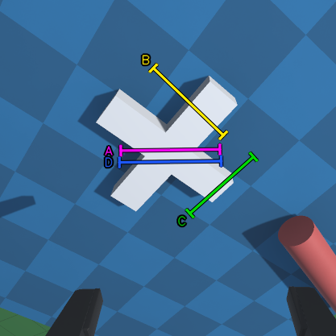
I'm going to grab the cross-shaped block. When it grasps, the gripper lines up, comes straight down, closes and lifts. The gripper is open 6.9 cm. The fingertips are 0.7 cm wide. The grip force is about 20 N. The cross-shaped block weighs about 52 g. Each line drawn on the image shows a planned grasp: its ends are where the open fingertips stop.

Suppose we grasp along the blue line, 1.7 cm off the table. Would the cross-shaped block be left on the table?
Yes.
